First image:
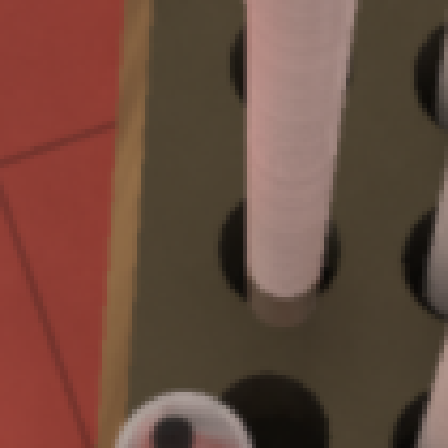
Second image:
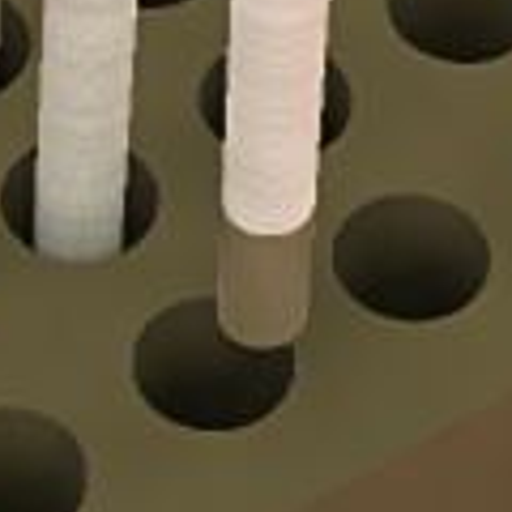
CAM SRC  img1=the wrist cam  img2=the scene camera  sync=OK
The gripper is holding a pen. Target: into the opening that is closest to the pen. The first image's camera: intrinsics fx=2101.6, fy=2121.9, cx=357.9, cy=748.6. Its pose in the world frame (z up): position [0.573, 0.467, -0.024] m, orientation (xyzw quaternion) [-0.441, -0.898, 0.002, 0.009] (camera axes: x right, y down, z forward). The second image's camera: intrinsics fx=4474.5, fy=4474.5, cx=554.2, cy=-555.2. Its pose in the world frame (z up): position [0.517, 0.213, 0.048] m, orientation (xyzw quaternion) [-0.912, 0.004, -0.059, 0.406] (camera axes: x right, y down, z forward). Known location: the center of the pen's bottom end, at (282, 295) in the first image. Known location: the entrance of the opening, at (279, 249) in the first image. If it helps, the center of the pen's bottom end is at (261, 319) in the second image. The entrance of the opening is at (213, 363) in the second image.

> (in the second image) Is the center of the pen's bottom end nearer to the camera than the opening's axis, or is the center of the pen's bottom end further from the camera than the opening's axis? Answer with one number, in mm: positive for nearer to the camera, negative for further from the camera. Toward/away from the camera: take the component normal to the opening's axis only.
-3.7
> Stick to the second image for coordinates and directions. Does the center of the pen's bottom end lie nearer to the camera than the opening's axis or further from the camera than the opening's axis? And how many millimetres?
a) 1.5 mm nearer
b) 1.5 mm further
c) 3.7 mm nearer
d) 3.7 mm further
d
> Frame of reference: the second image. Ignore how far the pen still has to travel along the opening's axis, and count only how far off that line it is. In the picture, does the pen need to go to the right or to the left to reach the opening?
It needs to go to the left.
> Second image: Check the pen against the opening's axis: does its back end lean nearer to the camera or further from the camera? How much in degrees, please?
further, 1 deg
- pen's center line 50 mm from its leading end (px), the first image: (291, 154)
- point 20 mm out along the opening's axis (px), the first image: (274, 198)
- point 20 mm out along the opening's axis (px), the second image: (227, 206)
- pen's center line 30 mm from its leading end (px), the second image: (275, 70)
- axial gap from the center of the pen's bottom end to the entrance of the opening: 1.2 mm
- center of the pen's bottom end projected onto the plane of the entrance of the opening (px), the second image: (260, 329)
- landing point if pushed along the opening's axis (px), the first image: (283, 298)
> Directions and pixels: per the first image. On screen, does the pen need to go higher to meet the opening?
Yes
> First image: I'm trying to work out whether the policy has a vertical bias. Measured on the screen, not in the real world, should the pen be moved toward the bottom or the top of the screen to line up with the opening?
Top
